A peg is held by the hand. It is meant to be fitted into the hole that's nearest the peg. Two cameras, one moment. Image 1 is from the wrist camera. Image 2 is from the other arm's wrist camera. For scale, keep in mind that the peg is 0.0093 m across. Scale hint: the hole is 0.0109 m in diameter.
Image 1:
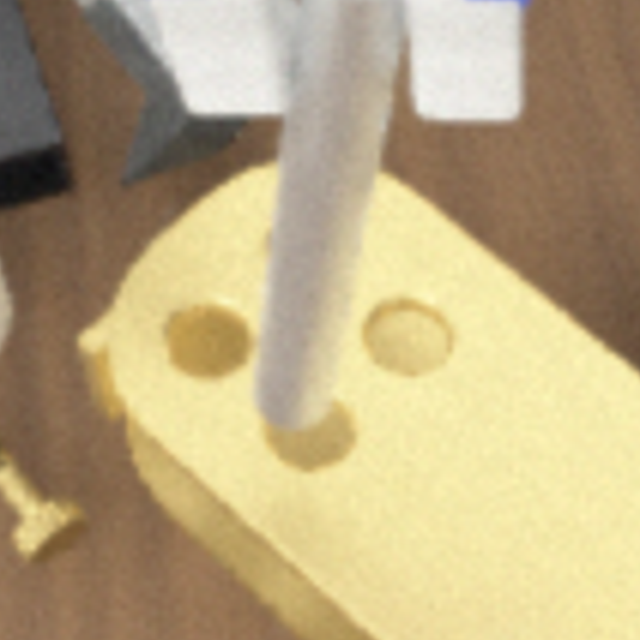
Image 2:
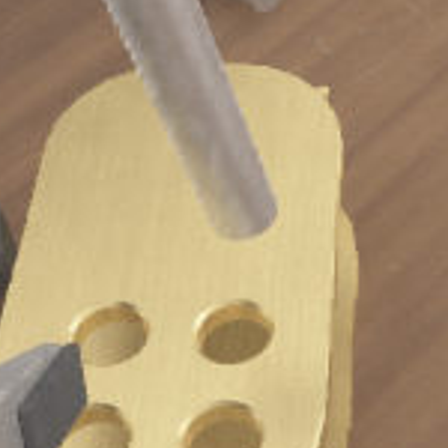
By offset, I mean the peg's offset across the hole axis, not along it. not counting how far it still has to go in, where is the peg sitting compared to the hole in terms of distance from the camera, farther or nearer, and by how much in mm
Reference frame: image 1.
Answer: nearer, 5 mm
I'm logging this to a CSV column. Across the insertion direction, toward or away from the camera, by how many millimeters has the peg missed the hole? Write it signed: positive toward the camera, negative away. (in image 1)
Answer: 5
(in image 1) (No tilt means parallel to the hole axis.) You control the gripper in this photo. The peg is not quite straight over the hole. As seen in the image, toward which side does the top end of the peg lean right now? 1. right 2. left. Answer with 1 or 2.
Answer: 1
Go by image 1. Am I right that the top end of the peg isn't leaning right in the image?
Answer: No
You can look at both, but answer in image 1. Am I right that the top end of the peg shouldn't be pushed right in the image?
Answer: Yes
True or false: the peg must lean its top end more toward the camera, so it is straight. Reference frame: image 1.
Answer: True
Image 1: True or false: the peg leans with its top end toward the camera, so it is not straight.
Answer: False
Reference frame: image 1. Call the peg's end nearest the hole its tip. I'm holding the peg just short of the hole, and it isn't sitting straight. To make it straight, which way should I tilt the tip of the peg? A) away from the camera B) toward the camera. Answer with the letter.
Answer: A
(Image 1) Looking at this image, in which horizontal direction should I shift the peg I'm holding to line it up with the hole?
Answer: To the right.
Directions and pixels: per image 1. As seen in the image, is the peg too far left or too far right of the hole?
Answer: Too far left
